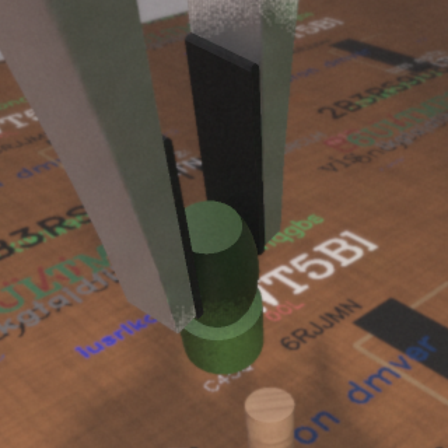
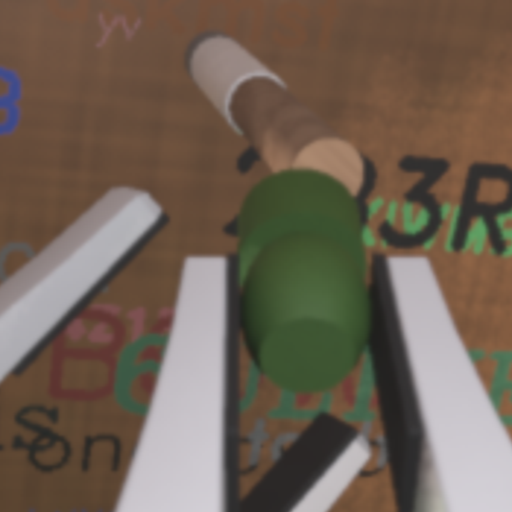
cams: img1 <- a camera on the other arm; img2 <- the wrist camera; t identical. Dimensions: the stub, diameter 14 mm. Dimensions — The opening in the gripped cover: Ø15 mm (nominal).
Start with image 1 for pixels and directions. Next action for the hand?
Swing the gripped cover's back end 17° away from the viewer, pivoting on its leading end. Shift the gripped cover 10.6 mm to the right and 8.3 mm away from the viewer. Then push it straight on.

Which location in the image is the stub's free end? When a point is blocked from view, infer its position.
[269, 404]

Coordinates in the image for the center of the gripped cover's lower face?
[223, 340]

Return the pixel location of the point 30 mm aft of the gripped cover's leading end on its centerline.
[210, 246]

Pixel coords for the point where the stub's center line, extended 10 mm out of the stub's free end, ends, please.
[268, 377]

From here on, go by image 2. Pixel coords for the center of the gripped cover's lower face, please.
[298, 221]

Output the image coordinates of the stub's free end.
[327, 175]

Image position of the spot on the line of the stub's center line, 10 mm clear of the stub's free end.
[343, 191]

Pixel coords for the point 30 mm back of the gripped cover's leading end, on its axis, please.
[306, 334]

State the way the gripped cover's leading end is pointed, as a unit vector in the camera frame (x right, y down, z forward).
[0.01, -0.57, 0.82]

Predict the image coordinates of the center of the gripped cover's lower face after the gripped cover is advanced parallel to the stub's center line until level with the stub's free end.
[256, 167]

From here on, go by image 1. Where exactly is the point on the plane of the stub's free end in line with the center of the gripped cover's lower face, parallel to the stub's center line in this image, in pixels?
[232, 428]

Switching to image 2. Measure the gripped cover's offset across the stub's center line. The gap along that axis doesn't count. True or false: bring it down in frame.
True

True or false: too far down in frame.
False
